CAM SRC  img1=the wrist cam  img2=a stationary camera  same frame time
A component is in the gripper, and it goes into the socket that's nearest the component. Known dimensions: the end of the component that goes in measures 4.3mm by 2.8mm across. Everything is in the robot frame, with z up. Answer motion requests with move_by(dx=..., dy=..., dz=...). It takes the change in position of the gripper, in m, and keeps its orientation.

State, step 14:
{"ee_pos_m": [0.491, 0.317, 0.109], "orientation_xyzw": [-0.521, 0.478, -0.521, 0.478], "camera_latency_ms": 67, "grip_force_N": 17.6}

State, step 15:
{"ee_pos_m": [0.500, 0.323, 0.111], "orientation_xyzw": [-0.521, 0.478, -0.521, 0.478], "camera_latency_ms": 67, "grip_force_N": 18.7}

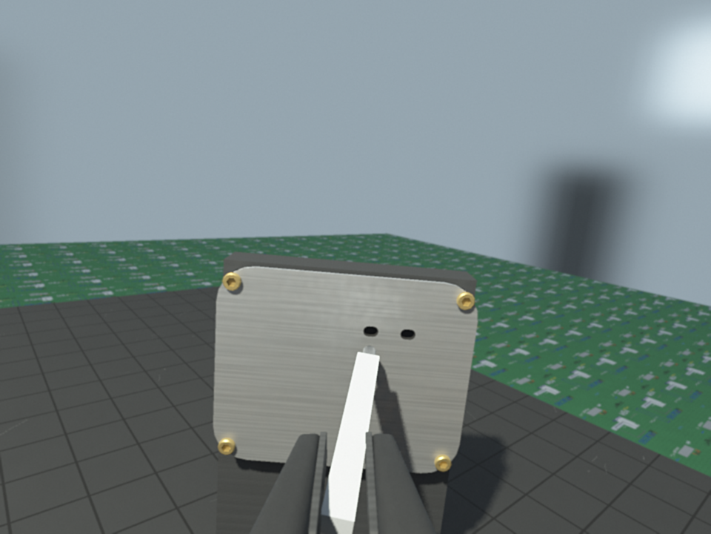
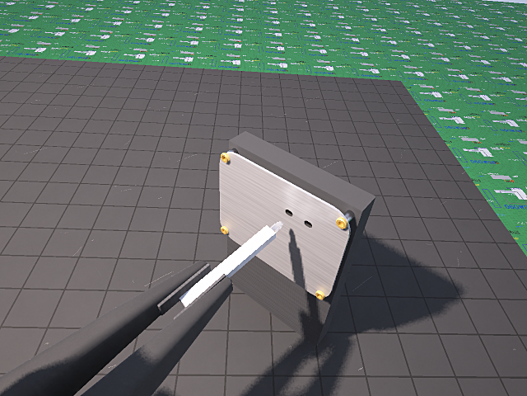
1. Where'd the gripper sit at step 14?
[0.491, 0.317, 0.109]
